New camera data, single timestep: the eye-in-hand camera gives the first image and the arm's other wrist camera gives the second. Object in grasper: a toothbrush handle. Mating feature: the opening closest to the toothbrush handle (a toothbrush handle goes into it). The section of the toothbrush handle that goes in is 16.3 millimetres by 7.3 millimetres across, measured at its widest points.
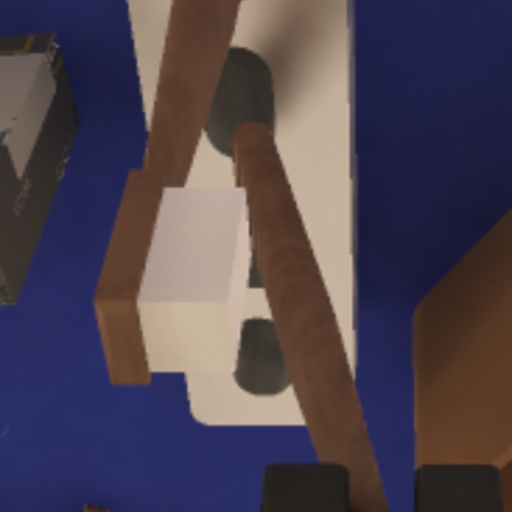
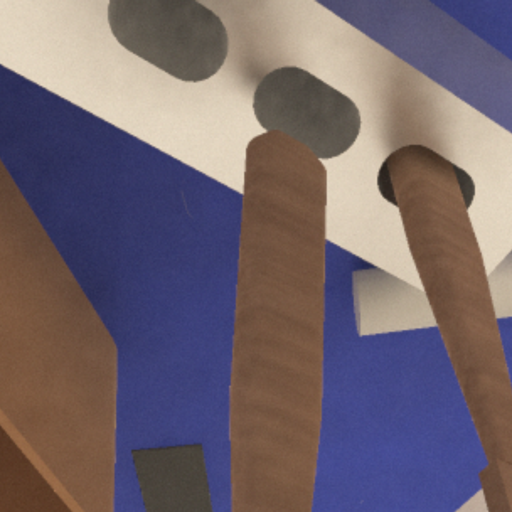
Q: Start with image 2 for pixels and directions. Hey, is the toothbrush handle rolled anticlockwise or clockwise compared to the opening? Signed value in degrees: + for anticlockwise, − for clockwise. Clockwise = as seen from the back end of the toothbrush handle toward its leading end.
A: 0
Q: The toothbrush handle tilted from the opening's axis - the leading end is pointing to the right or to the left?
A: Right
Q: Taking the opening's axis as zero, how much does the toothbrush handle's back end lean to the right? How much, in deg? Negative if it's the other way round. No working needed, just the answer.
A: -9
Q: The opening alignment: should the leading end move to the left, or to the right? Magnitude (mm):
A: 4.7 mm right
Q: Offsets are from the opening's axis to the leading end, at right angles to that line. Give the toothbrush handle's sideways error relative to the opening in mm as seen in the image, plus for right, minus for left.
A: -4.7 mm
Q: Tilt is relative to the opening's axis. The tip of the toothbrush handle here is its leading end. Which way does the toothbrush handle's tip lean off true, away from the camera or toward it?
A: Toward
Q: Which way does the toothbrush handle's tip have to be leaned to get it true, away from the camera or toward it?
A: Away
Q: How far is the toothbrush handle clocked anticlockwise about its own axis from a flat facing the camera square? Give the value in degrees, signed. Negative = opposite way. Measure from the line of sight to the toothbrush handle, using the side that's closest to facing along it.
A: -32
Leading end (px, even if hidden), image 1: [250, 153]
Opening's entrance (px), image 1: [237, 105]
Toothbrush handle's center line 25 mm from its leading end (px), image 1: [274, 229]
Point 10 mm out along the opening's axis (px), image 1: [232, 133]
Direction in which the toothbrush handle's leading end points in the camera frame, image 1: [-0.23, -0.69, 0.68]
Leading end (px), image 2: [287, 146]
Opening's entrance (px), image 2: [307, 114]
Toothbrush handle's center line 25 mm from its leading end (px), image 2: [282, 251]
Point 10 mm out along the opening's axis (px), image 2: [312, 142]
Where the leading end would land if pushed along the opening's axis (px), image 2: [283, 117]
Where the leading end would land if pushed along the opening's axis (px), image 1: [255, 124]
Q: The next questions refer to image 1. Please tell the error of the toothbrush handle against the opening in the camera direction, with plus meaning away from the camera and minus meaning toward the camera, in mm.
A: +3.0 mm
